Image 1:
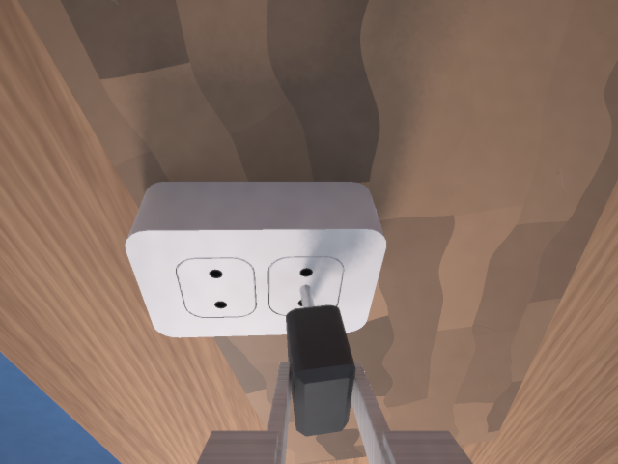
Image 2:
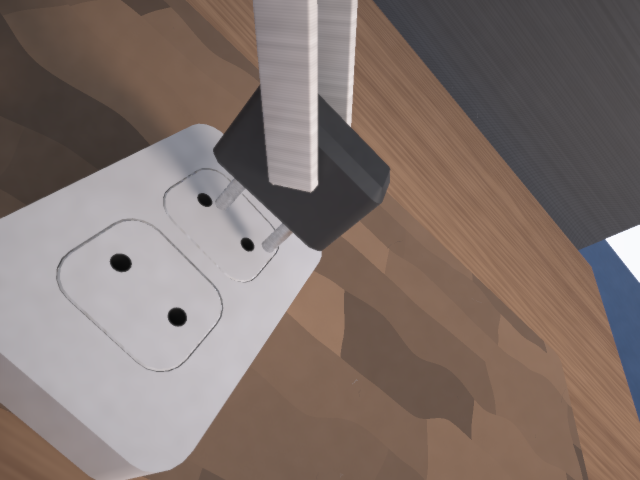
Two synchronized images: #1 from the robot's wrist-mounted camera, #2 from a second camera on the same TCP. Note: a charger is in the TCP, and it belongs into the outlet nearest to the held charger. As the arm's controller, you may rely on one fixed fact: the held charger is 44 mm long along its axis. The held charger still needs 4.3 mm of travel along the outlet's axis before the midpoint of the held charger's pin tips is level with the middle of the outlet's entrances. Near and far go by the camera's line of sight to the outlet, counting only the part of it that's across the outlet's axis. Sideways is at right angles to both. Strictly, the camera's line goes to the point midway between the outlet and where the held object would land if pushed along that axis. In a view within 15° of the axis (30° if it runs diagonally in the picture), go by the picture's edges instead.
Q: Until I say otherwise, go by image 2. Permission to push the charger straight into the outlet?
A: Not yet. Tilt the charger's back end 3° toward the bottom of the picture and 4° toward the viewer, pivoting on its tip. Turn it 3° clockwise, as seen from its back end. Move the charger 4.6 mm toward the top of the picture. Then guide it straight in.
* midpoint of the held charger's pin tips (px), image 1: (305, 303)
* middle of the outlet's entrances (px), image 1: (305, 288)
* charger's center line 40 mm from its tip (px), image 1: (322, 397)
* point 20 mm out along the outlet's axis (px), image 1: (308, 330)
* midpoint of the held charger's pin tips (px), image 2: (243, 226)
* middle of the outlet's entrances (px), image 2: (226, 222)
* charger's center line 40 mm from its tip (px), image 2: (327, 139)
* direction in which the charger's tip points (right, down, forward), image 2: [-0.63, 0.52, 0.58]
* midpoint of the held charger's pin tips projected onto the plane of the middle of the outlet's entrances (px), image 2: (236, 233)
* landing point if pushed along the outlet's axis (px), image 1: (304, 295)
